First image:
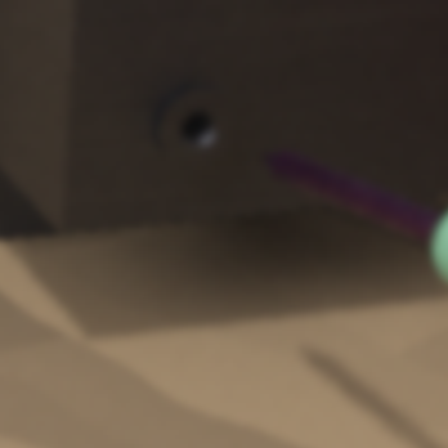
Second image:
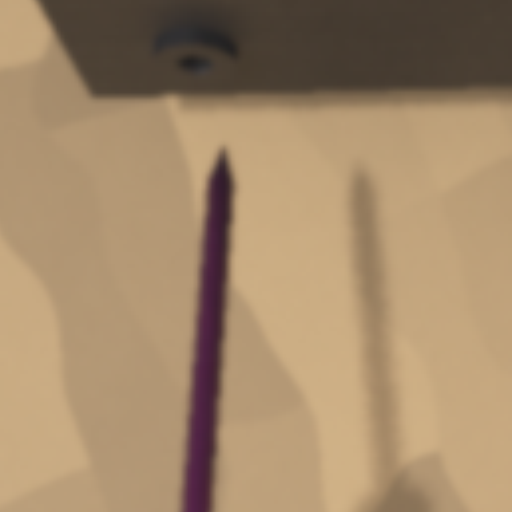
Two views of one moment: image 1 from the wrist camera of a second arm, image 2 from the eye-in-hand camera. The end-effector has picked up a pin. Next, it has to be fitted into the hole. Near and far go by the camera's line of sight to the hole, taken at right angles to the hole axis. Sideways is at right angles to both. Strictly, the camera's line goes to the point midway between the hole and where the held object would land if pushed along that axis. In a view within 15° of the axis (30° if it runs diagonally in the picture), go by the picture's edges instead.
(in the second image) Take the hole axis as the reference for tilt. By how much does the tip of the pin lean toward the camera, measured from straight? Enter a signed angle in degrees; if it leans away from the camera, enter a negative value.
-11°

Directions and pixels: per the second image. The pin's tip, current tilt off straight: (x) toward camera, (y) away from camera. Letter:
y

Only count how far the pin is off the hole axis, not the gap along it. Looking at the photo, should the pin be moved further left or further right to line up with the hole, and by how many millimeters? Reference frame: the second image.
Further left, 3.0 mm

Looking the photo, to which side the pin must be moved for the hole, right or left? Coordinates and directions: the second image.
Left

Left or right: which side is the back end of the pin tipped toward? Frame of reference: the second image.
Left

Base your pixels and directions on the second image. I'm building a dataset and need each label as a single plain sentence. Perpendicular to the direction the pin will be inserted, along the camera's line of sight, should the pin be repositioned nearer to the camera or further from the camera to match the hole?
It should be repositioned further from the camera.

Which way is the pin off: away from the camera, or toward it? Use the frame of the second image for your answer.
toward
